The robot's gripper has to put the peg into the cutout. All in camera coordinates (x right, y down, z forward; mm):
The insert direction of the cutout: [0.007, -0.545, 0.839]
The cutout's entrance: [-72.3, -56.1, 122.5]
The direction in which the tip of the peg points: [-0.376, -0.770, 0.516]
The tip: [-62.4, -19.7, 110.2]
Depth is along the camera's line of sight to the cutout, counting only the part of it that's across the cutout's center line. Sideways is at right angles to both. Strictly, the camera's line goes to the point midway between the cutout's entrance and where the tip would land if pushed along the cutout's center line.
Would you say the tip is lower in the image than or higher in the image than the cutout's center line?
Lower
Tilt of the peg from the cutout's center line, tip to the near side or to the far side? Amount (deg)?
Far side, 13°
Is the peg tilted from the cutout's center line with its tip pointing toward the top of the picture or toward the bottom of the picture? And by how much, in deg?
Up, 29°
